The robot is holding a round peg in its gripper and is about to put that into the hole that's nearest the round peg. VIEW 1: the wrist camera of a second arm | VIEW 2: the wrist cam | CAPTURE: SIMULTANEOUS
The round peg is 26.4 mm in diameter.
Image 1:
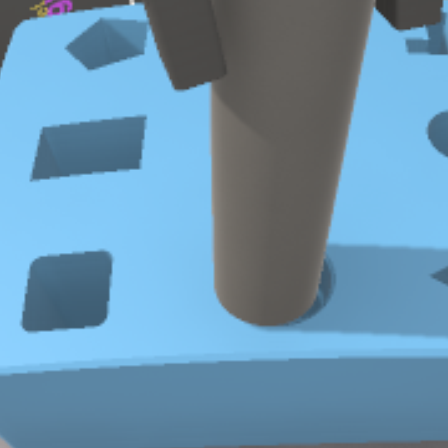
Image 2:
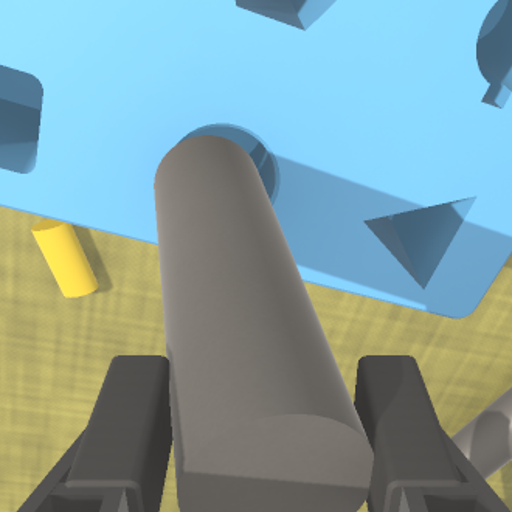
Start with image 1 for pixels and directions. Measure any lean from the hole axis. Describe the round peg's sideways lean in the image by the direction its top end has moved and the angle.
Right, 5°
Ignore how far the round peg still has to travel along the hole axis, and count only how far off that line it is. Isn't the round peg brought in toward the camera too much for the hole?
Yes
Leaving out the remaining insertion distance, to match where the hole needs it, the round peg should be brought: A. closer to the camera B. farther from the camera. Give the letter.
B
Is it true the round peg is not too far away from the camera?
Yes
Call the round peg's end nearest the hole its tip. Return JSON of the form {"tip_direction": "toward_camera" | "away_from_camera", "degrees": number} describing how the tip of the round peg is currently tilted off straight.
{"tip_direction": "toward_camera", "degrees": 3}
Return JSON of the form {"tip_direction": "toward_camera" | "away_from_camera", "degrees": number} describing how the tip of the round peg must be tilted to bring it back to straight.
{"tip_direction": "away_from_camera", "degrees": 3}
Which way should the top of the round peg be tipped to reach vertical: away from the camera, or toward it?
toward
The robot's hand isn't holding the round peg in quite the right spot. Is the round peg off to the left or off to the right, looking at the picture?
It's off to the left.
